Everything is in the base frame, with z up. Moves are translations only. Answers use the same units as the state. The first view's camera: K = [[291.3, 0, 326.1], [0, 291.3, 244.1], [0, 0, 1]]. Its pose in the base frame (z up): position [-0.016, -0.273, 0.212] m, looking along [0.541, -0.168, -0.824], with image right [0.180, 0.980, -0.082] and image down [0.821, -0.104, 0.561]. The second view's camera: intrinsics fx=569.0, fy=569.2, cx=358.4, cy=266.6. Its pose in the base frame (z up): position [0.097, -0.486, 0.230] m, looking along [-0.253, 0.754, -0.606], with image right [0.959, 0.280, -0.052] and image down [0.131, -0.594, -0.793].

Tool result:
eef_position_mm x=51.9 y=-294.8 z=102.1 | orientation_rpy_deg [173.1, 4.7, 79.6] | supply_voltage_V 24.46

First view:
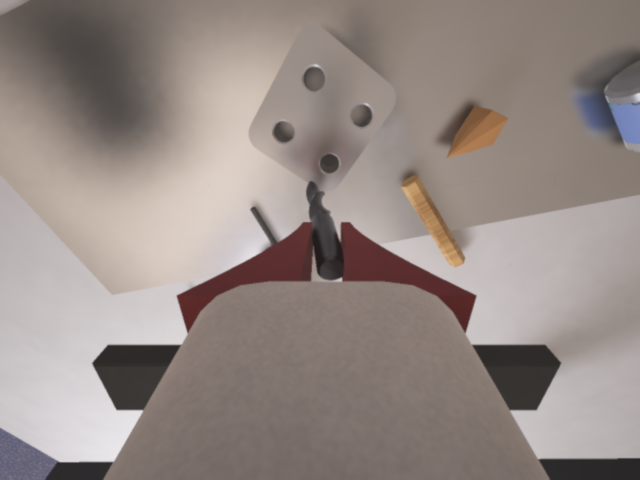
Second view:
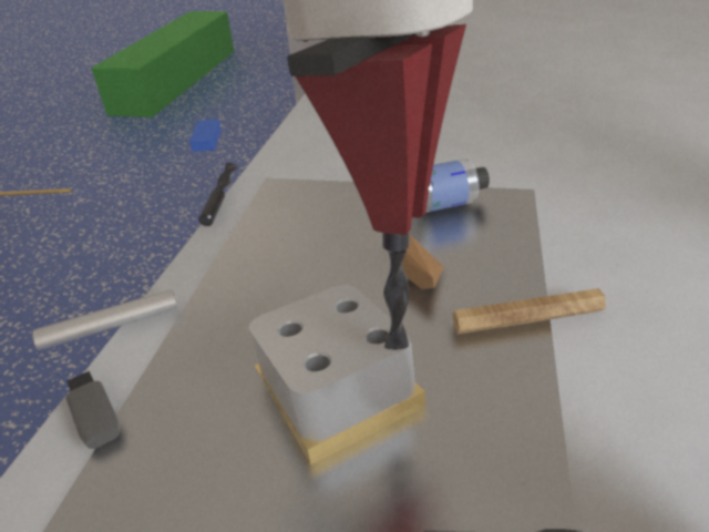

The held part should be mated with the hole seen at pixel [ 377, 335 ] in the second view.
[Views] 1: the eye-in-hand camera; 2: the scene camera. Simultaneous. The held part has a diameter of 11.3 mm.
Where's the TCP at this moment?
x=51.9 y=-294.8 z=102.1

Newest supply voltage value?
24.46 V

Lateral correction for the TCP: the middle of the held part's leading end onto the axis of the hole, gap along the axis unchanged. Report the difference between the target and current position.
x=-12.3 y=11.7 z=-2.5
